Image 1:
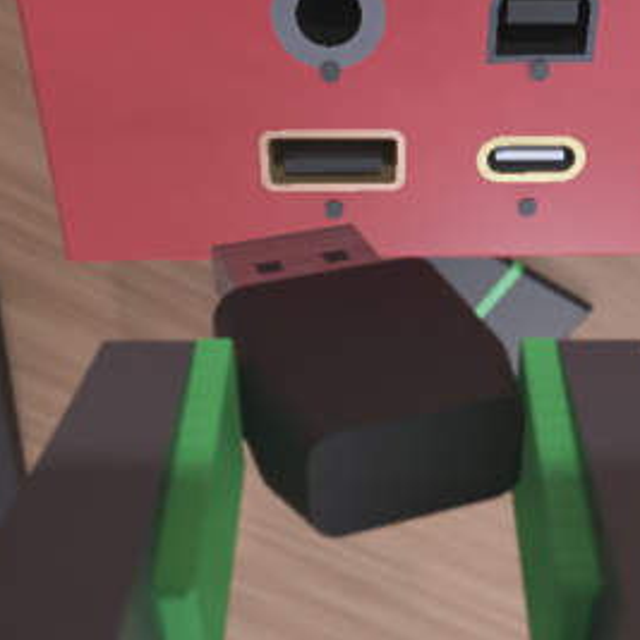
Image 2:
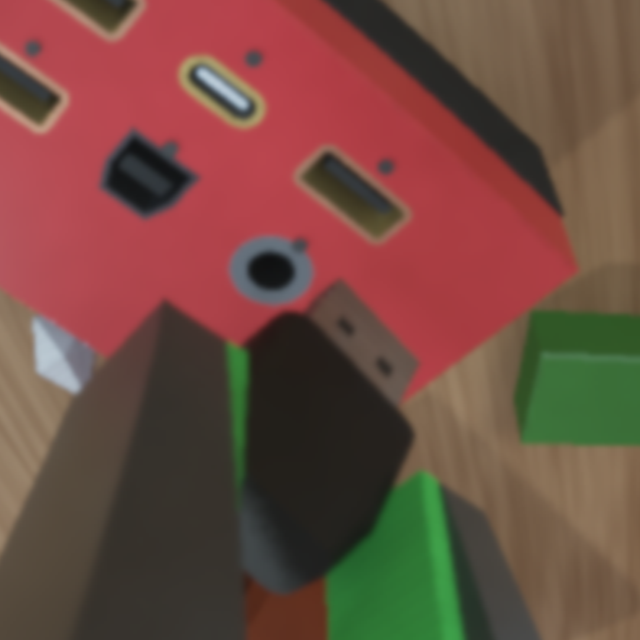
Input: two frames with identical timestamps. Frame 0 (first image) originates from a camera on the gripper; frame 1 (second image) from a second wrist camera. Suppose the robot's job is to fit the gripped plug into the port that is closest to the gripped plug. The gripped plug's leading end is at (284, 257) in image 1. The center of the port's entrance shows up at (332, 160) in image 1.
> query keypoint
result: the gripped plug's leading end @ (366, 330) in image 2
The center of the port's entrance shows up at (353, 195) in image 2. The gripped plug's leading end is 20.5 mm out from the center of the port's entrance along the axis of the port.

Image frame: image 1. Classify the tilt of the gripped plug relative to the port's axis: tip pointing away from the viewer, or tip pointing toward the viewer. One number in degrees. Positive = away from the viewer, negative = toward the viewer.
8
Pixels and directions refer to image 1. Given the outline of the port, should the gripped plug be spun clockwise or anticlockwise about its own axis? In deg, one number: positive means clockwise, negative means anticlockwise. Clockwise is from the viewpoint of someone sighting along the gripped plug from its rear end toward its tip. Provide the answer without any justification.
0
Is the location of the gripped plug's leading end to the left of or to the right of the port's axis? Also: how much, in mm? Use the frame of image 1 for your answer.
left, 4 mm
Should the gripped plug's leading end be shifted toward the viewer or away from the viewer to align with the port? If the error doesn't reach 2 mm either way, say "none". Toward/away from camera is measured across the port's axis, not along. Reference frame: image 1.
none
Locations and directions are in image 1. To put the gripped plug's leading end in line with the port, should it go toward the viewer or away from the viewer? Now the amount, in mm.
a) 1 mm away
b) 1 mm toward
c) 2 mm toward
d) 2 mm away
d
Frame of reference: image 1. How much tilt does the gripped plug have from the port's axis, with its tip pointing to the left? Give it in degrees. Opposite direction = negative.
18
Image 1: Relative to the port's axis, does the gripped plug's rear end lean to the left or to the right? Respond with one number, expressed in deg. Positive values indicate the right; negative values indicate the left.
18
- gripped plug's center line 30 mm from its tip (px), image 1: (417, 462)
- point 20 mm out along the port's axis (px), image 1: (330, 272)
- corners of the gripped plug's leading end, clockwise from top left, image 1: (209, 244), (353, 221), (355, 269), (215, 294)
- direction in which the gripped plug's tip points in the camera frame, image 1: [-0.35, -0.47, 0.81]
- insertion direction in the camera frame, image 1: [-0.04, -0.59, 0.81]
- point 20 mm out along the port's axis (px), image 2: (352, 296)
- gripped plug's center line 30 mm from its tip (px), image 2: (248, 519)
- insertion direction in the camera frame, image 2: [0.04, -0.67, 0.74]
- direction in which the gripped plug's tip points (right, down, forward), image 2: [0.34, -0.53, 0.78]
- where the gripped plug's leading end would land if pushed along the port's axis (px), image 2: (365, 223)
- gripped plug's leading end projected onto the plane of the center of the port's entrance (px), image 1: (294, 144)
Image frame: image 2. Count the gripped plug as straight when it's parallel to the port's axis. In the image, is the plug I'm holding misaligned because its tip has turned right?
Yes
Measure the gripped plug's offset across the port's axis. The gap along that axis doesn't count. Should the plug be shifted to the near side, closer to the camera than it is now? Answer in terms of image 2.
Yes
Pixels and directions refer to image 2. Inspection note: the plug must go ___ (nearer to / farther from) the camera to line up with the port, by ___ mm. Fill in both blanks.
Nearer to, 4 mm
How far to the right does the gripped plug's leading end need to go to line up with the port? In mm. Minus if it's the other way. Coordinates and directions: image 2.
-1
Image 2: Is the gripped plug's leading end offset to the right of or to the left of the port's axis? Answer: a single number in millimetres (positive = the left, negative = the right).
-1
